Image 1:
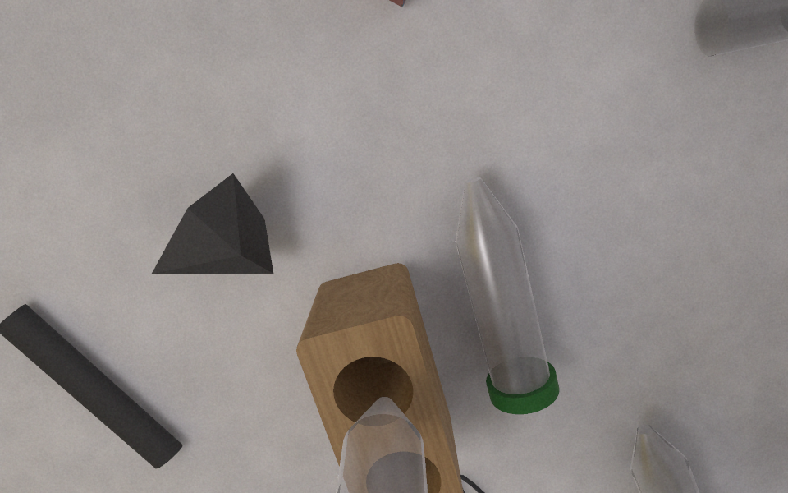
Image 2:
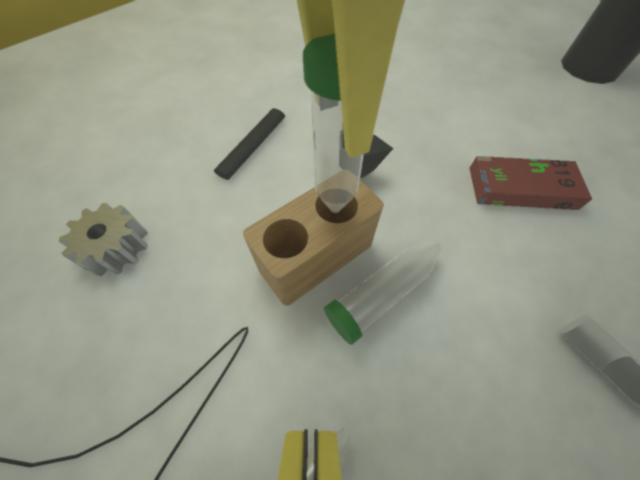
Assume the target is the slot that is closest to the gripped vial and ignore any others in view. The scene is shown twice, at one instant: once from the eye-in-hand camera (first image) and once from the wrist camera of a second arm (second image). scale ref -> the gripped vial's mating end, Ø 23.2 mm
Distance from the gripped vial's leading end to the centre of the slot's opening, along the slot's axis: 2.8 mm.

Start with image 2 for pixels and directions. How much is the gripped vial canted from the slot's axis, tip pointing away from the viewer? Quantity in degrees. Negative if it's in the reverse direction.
0
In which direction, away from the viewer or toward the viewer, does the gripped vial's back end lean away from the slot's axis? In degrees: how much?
0°
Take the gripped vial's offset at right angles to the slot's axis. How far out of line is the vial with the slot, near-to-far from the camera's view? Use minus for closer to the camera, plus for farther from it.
-4.5 mm
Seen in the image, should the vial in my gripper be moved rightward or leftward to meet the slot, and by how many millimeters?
Rightward, 0.7 mm
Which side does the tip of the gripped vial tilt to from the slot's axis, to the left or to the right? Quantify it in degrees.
right, 1°
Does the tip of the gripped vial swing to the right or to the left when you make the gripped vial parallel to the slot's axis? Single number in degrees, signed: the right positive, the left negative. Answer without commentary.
-1
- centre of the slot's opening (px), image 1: (373, 392)
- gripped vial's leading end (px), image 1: (384, 404)
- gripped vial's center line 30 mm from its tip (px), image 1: (382, 472)
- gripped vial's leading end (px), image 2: (335, 208)
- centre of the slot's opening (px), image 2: (336, 205)
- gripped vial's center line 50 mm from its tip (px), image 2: (338, 144)
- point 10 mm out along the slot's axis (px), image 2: (337, 195)
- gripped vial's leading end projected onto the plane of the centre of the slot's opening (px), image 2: (335, 211)
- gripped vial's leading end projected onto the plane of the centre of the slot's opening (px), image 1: (384, 399)
